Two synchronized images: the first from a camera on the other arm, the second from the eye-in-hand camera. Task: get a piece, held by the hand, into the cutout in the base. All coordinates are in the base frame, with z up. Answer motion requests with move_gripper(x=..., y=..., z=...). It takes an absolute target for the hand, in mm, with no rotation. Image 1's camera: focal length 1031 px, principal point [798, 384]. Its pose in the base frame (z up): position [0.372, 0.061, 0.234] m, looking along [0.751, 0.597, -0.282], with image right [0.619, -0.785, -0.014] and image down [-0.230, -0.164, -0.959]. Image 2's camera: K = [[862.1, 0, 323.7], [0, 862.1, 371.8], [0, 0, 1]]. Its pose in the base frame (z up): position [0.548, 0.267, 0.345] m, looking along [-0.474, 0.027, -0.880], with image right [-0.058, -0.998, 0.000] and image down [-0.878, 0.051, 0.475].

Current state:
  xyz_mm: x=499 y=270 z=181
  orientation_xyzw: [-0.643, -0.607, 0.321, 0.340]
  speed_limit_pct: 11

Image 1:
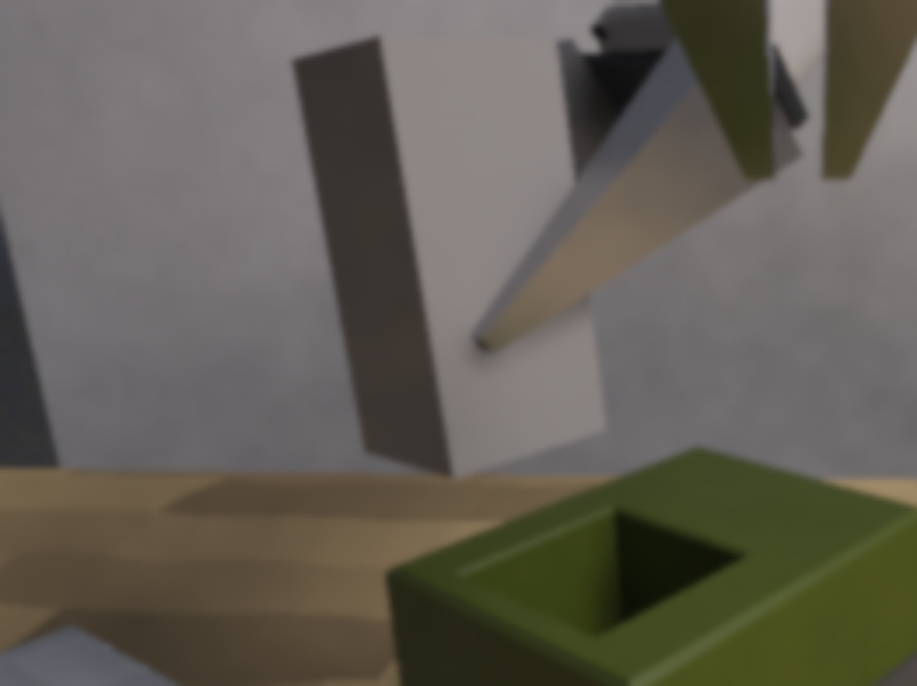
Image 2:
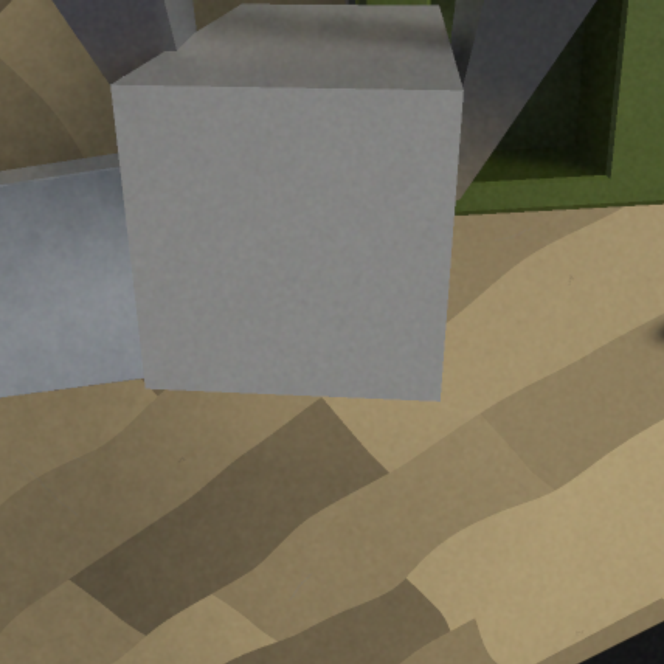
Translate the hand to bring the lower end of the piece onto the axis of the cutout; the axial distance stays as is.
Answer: move_gripper(x=496, y=226, z=181)
